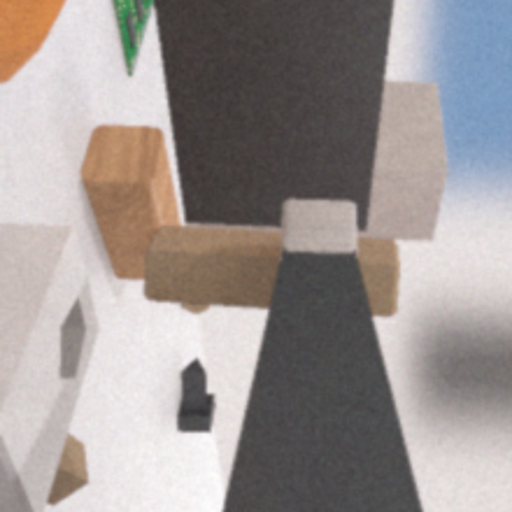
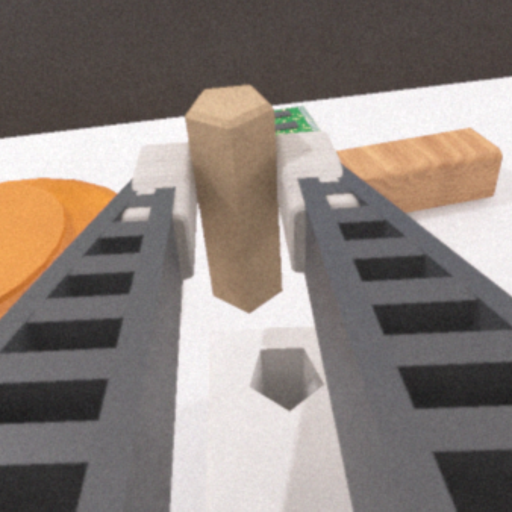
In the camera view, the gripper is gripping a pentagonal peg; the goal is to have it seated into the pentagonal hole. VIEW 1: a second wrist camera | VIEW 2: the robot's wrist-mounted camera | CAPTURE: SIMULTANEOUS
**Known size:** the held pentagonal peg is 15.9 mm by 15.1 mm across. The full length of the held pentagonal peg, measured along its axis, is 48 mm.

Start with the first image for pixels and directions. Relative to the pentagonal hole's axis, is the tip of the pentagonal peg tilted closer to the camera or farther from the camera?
farther
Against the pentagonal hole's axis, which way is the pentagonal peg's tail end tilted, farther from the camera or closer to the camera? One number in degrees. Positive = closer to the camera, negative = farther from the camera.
2
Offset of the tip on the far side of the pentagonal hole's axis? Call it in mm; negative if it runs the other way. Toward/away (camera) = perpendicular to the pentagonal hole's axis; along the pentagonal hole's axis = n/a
2.8
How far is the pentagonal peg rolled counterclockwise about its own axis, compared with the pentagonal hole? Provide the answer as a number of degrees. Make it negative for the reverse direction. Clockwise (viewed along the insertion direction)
1
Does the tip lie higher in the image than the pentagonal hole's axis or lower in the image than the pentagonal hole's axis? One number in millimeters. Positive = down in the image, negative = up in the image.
-14.8
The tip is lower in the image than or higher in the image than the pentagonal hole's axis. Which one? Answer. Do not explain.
higher
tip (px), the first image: [151, 266]
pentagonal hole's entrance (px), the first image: [72, 341]
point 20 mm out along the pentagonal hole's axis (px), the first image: [178, 345]
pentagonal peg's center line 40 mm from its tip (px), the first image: [354, 279]
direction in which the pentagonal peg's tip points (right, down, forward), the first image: [-1.00, -0.06, 0.03]
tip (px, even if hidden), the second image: [247, 288]
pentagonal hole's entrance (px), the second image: [285, 374]
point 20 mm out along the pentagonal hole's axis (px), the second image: [283, 311]
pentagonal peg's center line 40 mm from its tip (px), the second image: [232, 141]
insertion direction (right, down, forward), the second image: [0.11, 0.86, 0.50]
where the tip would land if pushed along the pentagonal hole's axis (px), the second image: [250, 326]
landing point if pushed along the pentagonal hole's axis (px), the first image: [85, 263]
